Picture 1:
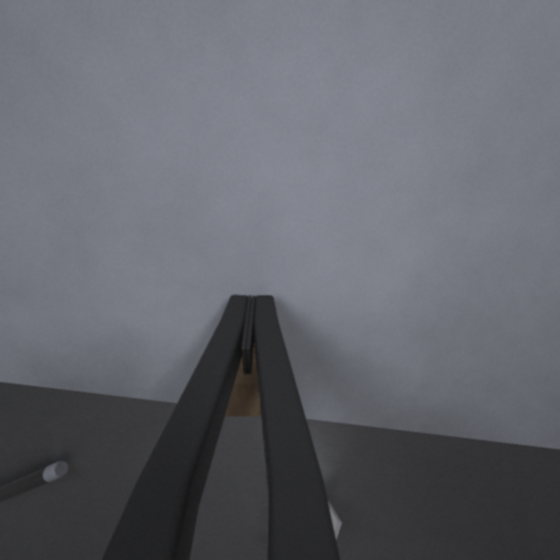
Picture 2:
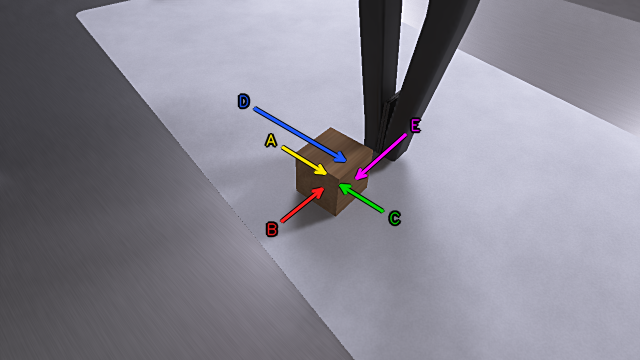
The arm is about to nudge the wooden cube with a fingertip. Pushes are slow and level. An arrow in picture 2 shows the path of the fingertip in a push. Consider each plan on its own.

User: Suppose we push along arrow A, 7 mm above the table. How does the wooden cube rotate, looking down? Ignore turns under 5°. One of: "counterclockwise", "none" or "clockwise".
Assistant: none

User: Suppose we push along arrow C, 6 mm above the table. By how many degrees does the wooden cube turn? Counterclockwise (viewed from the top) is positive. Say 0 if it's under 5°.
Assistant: 0
